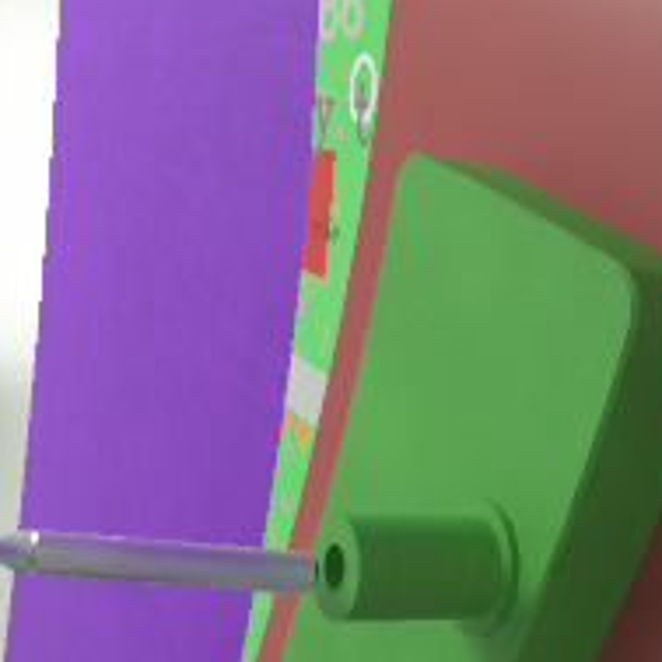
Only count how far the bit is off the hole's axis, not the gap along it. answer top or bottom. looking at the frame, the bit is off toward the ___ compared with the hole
bottom
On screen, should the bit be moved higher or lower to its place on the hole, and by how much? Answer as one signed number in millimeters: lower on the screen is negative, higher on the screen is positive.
+1 mm
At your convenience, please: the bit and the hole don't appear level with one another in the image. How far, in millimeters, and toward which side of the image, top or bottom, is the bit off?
Toward the bottom, 1 mm
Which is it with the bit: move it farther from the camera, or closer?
Move it closer to the camera, 2 mm.
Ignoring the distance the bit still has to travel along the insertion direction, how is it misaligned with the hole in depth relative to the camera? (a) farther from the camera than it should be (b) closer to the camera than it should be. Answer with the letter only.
a
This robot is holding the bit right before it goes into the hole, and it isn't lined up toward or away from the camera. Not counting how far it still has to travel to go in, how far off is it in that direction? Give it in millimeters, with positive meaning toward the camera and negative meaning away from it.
-2 mm
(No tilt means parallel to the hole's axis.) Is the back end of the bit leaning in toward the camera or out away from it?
away
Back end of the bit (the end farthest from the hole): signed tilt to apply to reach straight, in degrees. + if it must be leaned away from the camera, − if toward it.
-4°
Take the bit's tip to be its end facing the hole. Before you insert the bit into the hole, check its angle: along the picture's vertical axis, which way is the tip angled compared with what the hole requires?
Down
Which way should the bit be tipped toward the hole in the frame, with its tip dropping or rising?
rising
